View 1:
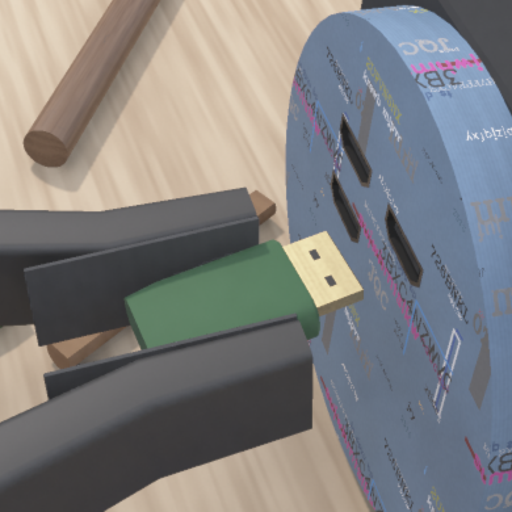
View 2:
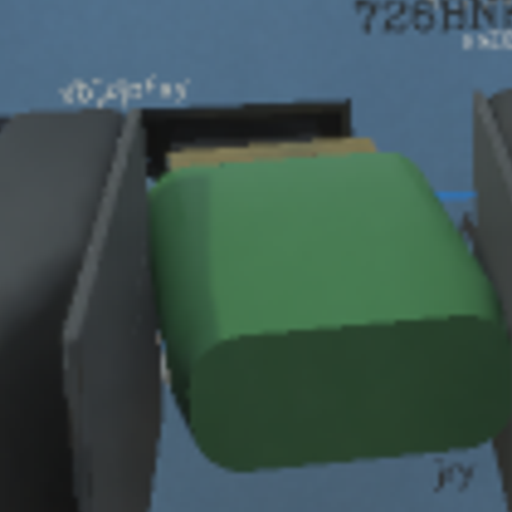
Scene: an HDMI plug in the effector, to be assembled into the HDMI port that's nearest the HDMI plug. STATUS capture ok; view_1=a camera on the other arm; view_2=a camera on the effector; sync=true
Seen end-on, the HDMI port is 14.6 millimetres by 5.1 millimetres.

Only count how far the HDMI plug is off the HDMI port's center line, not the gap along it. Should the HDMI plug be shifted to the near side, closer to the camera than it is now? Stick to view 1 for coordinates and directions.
No
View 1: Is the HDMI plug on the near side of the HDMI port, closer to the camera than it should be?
Yes
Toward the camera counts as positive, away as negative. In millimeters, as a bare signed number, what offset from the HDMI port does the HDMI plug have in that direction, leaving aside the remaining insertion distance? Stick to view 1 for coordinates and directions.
1.3
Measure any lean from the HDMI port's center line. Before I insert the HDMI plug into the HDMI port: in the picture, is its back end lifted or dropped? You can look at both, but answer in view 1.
Dropped
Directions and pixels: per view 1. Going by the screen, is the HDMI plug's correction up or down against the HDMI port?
The correction is up on the screen.
